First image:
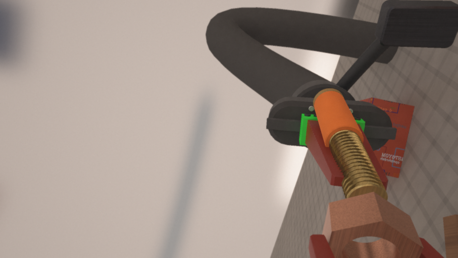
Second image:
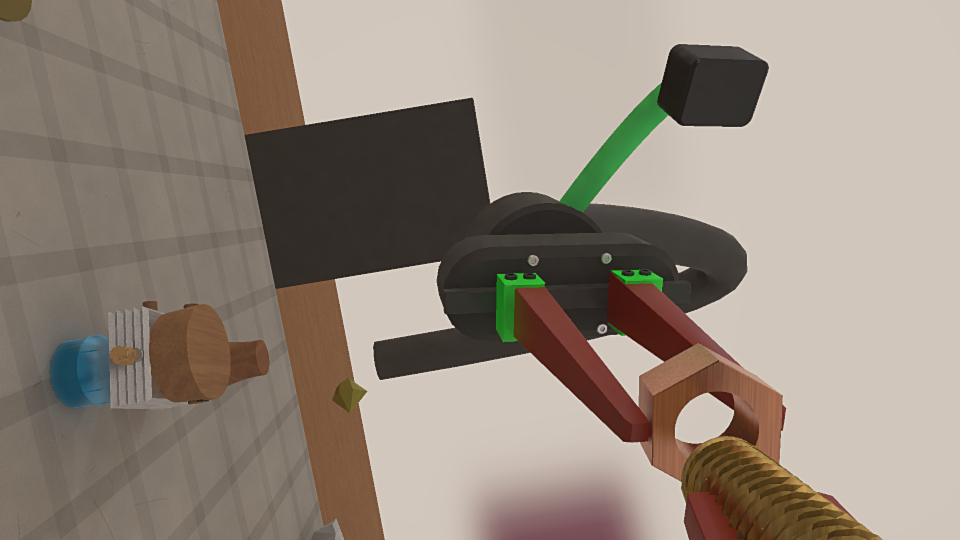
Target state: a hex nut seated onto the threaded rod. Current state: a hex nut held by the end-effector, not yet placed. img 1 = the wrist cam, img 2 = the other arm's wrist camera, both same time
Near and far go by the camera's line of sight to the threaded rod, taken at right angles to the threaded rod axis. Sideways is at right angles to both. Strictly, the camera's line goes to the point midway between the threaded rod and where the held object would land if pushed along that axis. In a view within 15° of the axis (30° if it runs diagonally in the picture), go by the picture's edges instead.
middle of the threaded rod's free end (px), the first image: [367, 199]
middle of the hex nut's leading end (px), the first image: [363, 224]
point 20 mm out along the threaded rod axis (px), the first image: [380, 231]
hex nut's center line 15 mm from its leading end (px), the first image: [369, 252]
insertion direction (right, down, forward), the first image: [0.12, -0.49, 0.86]
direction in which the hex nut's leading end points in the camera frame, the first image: [0.23, -0.44, 0.87]
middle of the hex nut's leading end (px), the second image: [716, 431]
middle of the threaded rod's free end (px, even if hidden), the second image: [722, 477]
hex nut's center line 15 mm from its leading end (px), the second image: [698, 410]
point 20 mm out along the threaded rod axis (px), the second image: [686, 444]
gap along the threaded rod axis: 20 mm
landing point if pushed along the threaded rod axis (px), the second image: [756, 462]
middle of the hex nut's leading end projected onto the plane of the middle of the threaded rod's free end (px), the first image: [352, 193]

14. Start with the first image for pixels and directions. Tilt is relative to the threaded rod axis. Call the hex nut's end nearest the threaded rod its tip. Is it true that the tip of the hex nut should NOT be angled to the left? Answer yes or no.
no

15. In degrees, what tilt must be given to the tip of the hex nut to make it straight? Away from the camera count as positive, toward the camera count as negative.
-5°

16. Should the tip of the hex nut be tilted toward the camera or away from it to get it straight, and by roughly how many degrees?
Toward the camera, 5°

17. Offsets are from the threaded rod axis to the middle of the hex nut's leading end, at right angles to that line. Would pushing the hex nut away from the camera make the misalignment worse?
No

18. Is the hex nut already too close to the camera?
Yes
